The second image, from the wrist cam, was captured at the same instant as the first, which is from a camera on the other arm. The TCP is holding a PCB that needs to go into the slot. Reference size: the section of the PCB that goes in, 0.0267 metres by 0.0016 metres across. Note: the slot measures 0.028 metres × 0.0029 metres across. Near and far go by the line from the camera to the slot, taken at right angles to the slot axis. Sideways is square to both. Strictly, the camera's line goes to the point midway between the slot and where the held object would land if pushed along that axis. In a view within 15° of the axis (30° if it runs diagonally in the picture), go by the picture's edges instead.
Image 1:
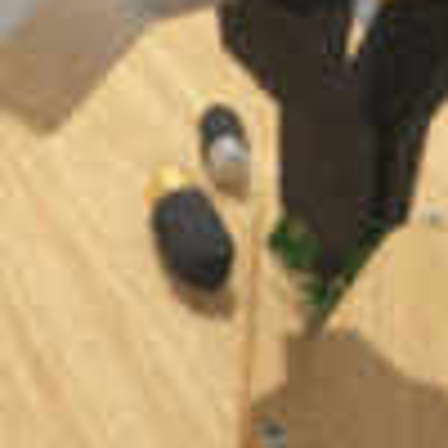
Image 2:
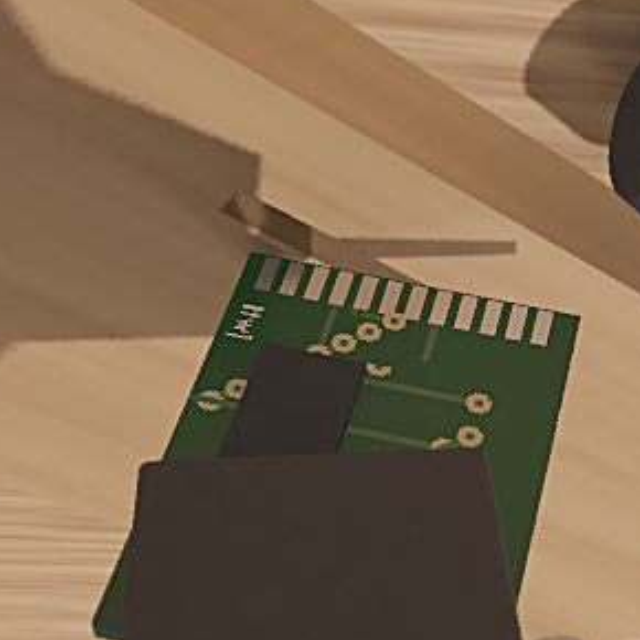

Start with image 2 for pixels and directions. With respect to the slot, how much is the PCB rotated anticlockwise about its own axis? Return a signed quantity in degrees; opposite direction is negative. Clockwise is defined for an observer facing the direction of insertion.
+39
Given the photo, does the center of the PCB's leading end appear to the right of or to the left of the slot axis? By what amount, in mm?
right, 3.4 mm
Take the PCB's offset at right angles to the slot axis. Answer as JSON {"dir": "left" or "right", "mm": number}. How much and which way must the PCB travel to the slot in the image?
{"dir": "left", "mm": 3.4}
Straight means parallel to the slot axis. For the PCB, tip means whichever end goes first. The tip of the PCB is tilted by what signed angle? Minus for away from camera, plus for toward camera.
-5°
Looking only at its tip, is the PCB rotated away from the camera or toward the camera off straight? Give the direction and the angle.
Away from the camera, 5°
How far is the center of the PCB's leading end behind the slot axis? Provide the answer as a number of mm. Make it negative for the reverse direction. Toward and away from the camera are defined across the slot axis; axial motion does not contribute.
-2.7
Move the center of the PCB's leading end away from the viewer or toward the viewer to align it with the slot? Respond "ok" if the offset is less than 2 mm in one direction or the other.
away
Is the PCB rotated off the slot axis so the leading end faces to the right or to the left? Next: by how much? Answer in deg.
right, 17 degrees
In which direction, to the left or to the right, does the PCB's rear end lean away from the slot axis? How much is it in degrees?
left, 17 degrees
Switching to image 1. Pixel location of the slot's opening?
(304, 304)
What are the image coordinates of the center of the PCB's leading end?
(292, 285)
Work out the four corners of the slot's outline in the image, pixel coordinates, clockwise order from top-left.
(298, 273), (309, 276), (309, 338), (298, 335)
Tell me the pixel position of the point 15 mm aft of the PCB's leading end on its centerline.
(317, 246)
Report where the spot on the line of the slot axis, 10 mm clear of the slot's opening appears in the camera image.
(316, 271)
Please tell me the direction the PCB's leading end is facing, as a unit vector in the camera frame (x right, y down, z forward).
[-0.22, 0.61, 0.76]
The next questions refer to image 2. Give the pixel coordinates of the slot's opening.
(371, 275)
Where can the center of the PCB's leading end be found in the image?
(414, 288)
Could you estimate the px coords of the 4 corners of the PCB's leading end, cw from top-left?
(251, 250), (581, 314), (578, 327), (252, 264)
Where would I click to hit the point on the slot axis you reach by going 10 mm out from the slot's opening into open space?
(377, 372)
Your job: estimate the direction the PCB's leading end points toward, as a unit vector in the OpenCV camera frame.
[0.22, -0.75, 0.62]
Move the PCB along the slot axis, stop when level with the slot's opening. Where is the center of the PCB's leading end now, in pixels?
(410, 251)
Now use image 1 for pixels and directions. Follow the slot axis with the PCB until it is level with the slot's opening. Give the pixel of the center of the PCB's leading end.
(287, 298)
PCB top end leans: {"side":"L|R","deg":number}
{"side":"R","deg":10}
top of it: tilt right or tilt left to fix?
left
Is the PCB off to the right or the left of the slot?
It's off to the left.
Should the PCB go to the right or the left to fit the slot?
It should go to the right.
